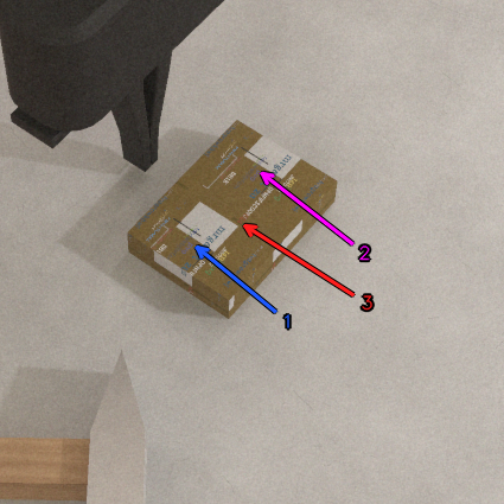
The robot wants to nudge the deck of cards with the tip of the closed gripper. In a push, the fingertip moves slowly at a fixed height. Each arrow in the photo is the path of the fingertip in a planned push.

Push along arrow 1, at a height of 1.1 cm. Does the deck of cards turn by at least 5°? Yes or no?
Yes
